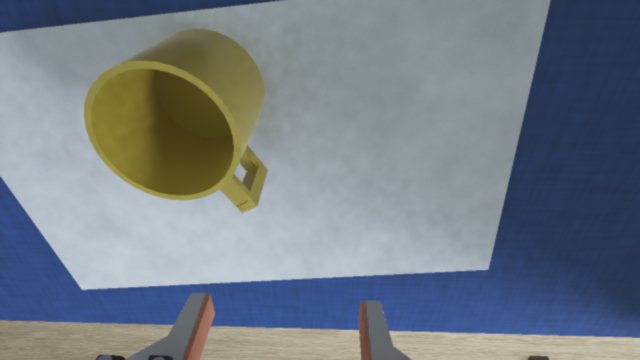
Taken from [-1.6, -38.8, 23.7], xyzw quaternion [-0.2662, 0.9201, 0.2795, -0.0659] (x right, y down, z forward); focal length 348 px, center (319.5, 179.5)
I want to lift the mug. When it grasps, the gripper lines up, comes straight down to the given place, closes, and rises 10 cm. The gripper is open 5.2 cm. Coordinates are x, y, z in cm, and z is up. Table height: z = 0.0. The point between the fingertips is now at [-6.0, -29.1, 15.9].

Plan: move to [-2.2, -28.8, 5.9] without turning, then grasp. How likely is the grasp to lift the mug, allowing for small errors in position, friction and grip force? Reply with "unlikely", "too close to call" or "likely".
likely
